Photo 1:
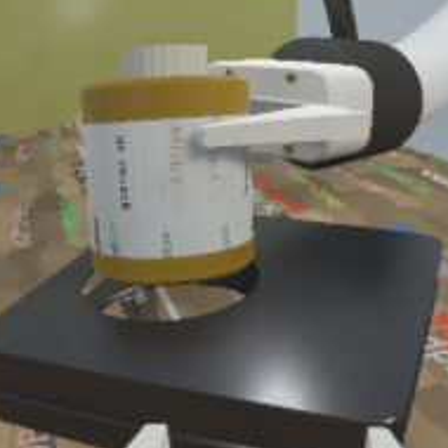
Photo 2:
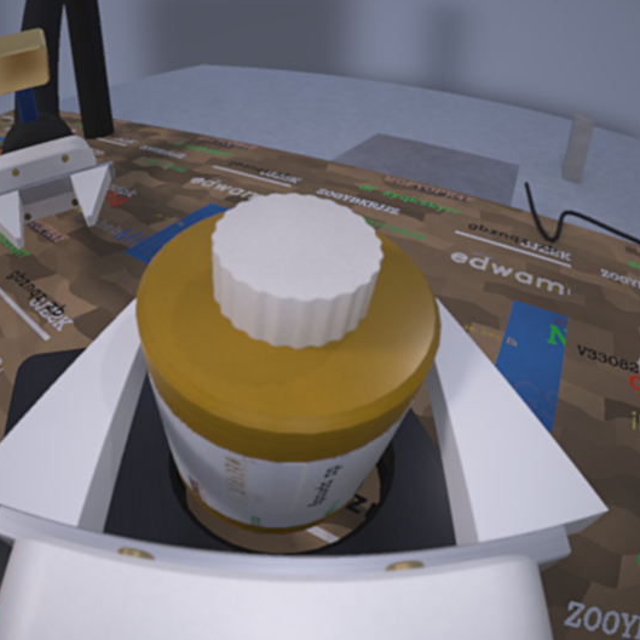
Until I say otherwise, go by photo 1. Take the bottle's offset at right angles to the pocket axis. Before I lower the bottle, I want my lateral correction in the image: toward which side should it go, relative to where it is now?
The left.
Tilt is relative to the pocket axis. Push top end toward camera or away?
toward
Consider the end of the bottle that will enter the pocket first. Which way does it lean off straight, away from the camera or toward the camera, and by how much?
Toward the camera, 9°
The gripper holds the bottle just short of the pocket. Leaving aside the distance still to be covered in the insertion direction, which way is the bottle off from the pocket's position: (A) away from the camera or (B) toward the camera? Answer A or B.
B
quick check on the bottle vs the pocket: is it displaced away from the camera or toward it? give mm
toward the camera, 2.1 mm
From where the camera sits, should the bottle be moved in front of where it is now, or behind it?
behind
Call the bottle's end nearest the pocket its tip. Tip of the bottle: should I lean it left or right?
Right.
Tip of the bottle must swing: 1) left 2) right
2
